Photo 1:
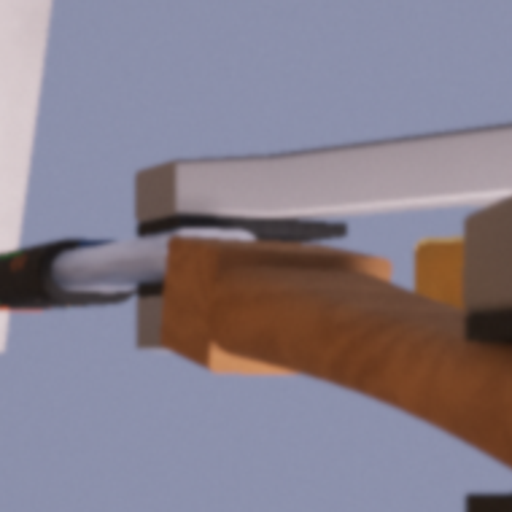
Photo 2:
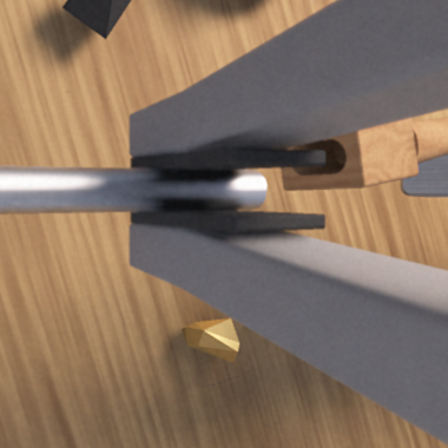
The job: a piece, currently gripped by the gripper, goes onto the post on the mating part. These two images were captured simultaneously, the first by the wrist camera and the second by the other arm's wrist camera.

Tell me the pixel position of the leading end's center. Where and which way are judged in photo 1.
[245, 295]
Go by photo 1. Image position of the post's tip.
[214, 254]
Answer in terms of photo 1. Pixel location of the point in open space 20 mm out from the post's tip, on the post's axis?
[266, 246]
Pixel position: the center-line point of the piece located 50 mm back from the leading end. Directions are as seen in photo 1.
[423, 354]
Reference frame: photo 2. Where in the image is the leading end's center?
[316, 157]
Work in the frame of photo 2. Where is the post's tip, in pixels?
[237, 189]
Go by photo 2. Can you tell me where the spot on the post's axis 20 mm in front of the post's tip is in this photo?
[309, 189]
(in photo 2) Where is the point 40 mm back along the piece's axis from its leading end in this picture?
[422, 138]
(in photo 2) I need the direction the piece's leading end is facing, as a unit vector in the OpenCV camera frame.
[-0.88, 0.15, -0.45]
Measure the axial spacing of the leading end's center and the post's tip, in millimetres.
31 mm
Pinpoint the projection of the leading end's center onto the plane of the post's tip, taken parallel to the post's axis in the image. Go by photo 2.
[212, 154]
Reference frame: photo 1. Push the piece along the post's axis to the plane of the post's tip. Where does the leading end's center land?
[167, 301]
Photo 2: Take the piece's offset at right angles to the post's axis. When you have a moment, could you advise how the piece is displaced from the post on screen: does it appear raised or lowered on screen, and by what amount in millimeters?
Raised, 7 mm
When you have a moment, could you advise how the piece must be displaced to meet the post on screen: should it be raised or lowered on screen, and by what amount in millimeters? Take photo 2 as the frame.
Lowered, 7 mm
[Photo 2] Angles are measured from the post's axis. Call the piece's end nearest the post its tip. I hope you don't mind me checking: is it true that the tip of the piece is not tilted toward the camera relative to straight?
No
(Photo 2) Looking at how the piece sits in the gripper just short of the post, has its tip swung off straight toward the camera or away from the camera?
Its tip has swung 2° toward the camera.
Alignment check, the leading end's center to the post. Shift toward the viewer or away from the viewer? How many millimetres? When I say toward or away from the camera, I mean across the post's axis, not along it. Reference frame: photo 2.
Toward, 8 mm
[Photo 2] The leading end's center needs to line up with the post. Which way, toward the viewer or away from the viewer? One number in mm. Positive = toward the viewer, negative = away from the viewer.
8
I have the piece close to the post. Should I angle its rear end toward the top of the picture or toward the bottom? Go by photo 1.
Top
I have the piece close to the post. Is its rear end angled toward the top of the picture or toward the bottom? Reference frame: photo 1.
Bottom
